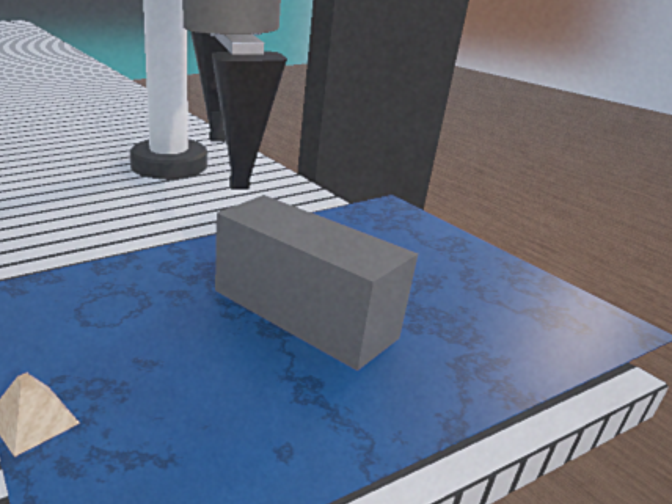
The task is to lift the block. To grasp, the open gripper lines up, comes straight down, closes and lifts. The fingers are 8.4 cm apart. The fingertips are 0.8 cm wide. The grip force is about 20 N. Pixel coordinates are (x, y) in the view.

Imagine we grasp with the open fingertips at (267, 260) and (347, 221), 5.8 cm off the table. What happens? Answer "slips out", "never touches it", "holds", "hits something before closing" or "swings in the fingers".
holds
